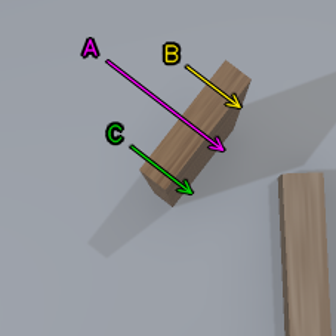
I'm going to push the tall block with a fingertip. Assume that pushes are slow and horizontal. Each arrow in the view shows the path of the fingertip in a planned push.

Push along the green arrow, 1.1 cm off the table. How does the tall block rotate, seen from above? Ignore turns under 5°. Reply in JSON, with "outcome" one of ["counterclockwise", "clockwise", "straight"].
{"outcome": "counterclockwise"}
